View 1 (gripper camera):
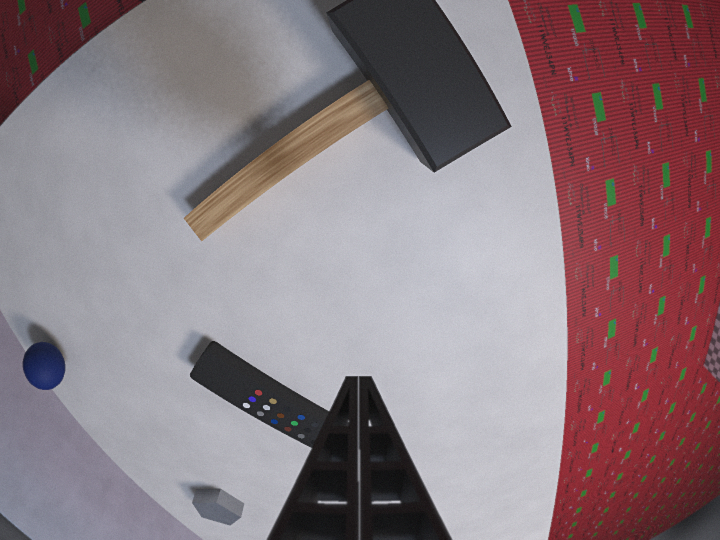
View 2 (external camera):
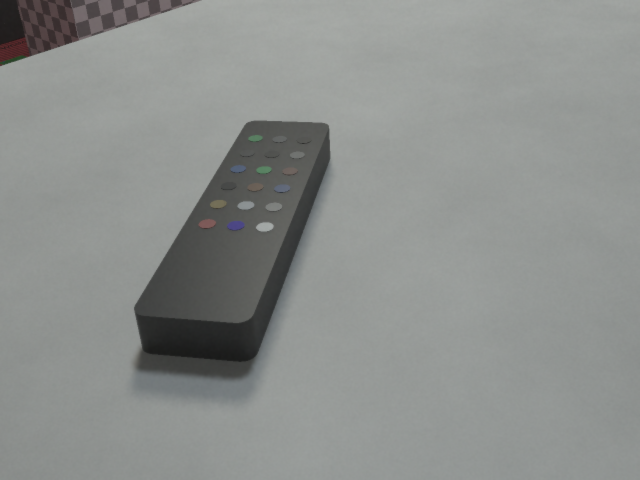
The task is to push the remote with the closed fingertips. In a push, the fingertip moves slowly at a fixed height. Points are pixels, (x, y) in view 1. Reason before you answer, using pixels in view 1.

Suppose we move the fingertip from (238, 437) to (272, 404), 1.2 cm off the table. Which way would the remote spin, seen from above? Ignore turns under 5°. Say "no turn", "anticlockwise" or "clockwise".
Center of mass: (271, 403)
The line of the push goes through the center of mass.
That leaves almost no lever to turn it.
Answer: no turn
